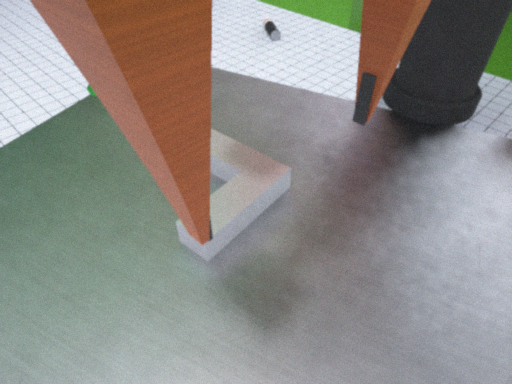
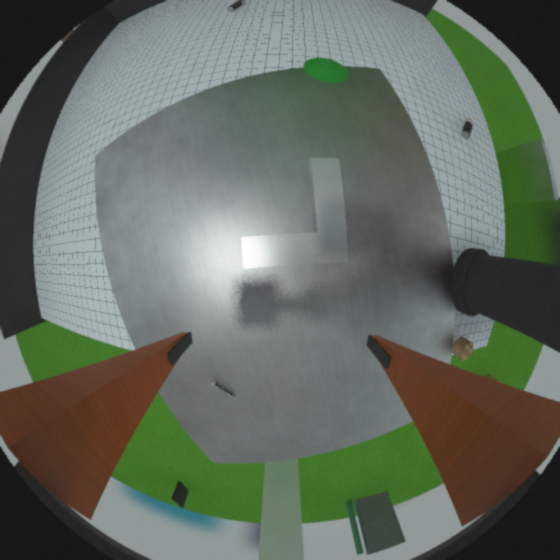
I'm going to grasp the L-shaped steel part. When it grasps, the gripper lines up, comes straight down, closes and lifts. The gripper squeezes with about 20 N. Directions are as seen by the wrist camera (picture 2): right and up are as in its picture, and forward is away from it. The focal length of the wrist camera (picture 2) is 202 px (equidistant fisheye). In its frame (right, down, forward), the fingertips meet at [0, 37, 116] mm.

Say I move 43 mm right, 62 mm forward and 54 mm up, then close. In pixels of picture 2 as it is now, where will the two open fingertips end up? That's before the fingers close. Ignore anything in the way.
[266, 259] and [381, 263]

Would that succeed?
No.
